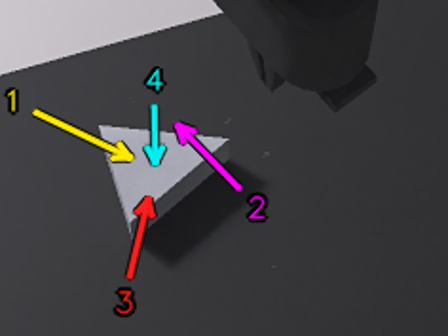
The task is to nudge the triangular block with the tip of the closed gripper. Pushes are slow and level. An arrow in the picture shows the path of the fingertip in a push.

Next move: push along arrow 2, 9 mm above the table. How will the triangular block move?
It slides, and turns counterclockwise by about 50° (seen from above).
